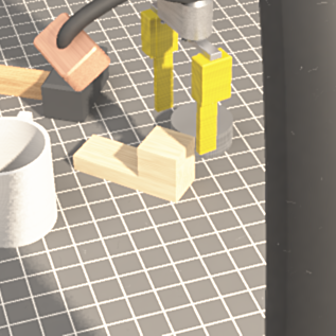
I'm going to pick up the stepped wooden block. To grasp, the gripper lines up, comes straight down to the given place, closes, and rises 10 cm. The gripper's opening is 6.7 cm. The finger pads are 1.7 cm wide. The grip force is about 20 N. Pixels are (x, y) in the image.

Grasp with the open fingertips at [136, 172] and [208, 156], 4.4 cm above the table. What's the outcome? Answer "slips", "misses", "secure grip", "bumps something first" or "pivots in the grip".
slips
